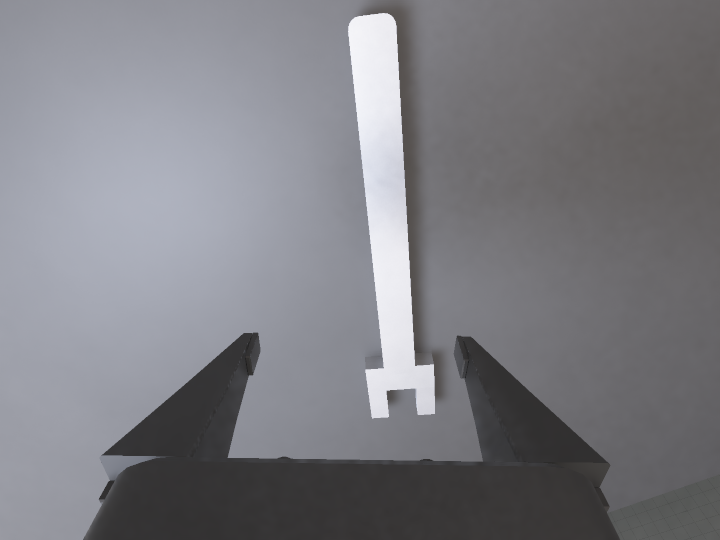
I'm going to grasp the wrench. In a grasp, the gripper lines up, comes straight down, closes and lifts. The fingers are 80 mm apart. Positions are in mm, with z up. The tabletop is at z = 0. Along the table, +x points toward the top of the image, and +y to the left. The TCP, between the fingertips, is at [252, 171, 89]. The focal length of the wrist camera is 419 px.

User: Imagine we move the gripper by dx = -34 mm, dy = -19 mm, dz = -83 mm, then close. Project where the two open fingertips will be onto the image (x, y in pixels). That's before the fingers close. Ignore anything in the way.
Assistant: [325, 296] and [453, 298]

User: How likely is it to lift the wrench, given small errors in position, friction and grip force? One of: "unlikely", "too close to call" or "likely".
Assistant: likely
